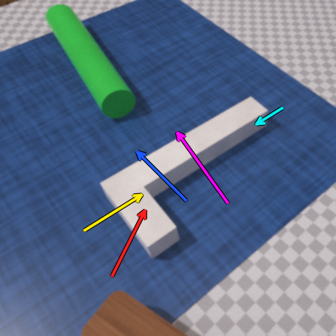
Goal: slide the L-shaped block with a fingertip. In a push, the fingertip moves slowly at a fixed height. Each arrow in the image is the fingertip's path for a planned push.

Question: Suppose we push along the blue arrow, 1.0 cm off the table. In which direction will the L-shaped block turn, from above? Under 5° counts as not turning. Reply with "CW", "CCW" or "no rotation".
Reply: CW
